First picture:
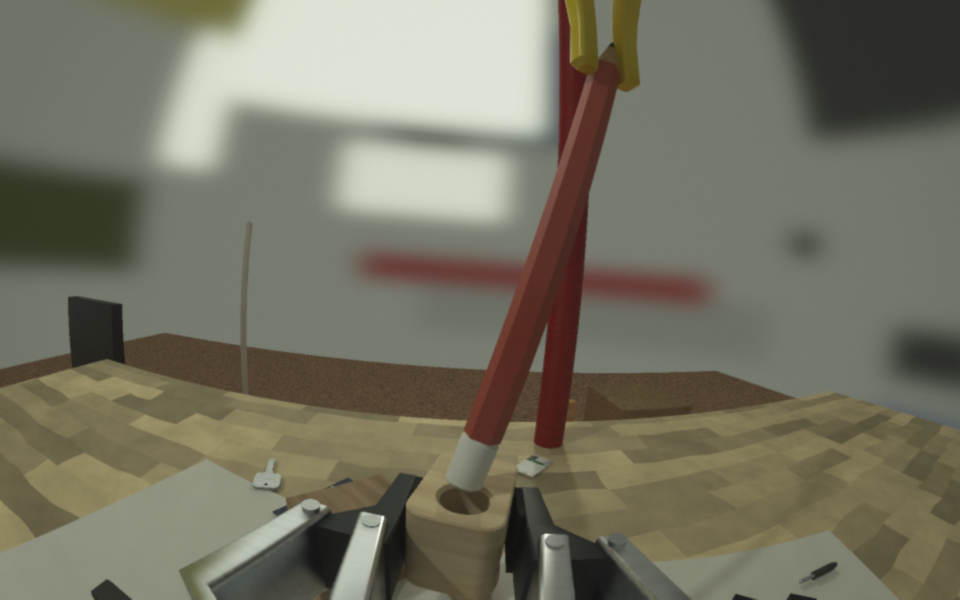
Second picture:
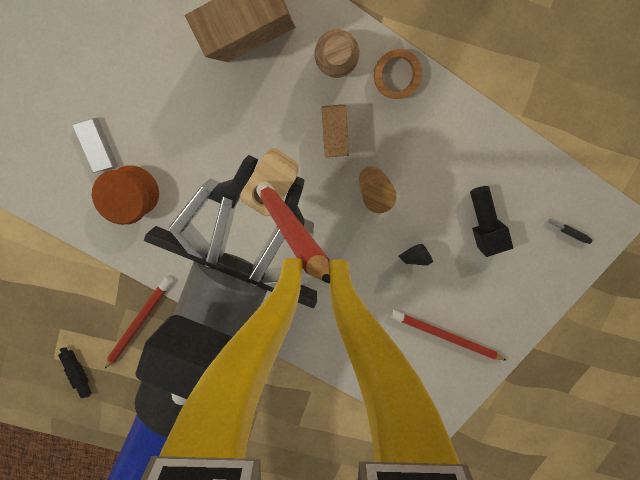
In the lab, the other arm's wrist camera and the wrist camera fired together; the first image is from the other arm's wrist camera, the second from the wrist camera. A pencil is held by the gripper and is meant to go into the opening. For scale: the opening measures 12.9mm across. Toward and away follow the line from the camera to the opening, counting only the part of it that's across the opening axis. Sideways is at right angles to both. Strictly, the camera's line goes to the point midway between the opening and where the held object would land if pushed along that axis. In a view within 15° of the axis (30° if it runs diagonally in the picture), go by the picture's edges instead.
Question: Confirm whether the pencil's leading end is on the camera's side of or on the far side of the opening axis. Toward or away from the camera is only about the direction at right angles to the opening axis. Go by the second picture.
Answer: camera's side
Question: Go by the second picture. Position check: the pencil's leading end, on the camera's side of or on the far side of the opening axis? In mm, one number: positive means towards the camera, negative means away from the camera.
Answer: 4
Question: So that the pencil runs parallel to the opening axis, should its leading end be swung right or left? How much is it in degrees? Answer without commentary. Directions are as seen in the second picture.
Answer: 14° right
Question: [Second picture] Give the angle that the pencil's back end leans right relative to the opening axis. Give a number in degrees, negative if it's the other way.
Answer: 14
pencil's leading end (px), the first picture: [462, 483]
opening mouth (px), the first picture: [465, 497]
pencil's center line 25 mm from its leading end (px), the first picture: [496, 398]
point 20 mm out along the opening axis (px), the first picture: [473, 428]
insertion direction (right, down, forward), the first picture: [-0.10, 0.99, 0.03]
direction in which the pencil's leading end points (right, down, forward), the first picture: [-0.35, 0.94, -0.07]
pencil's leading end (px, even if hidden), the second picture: [264, 189]
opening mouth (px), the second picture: [263, 195]
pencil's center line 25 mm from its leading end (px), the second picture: [270, 198]
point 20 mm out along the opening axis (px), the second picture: [259, 203]
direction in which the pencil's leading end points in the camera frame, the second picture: [-0.27, -0.32, 0.91]
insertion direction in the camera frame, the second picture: [0.00, -0.34, 0.94]
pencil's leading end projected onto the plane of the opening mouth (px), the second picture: [264, 188]
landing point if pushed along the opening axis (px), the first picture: [462, 488]
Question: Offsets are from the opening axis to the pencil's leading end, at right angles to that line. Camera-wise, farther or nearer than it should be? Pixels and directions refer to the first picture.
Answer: Farther
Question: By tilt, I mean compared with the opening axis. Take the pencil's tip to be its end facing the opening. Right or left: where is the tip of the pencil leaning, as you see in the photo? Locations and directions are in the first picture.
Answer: left
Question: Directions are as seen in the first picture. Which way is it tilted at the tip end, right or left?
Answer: left
